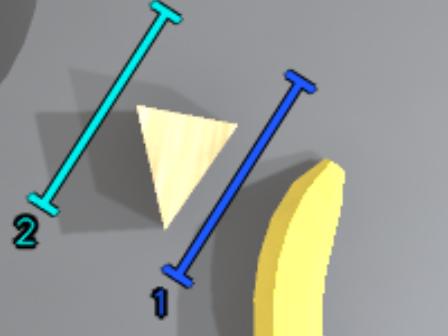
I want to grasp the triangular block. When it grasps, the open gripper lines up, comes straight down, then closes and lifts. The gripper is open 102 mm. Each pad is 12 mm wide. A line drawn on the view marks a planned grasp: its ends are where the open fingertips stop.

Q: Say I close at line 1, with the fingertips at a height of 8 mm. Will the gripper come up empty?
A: Yes
